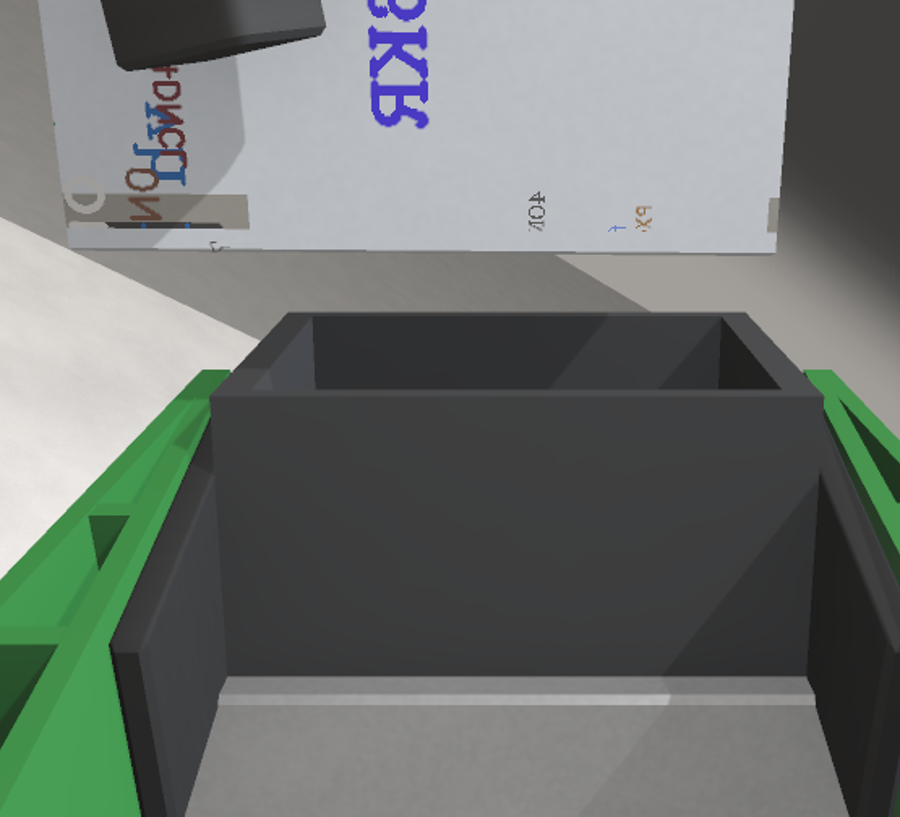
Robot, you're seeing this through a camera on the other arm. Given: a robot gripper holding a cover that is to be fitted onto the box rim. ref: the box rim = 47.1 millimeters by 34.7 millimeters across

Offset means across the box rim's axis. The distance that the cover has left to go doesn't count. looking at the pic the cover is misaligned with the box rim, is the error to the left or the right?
to the left

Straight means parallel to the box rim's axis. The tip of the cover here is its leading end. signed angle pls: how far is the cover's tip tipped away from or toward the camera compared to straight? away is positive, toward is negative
+6°

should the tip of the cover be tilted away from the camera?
no

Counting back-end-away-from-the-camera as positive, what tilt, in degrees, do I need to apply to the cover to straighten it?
6 degrees

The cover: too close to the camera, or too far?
Too far

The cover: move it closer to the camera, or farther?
Closer
